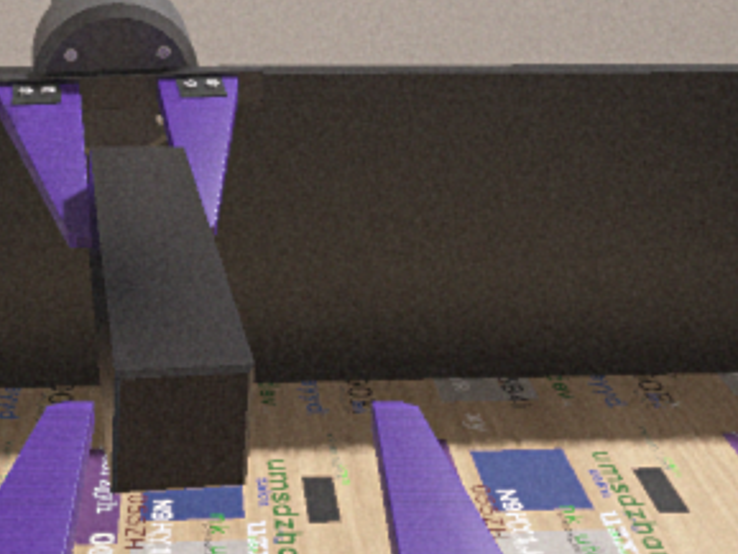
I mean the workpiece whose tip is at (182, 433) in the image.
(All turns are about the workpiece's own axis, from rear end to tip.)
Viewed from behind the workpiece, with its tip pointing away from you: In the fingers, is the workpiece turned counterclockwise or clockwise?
counterclockwise
